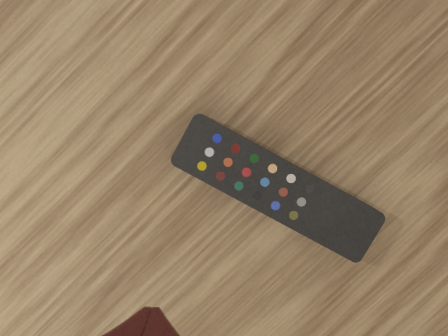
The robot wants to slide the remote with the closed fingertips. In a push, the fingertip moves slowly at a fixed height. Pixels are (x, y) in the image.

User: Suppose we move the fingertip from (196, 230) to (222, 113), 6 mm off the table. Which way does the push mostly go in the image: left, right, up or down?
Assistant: up

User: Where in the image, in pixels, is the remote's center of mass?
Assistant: (276, 187)

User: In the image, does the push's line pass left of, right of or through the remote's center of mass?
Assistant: Left of it

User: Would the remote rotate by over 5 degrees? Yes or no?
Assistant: Yes
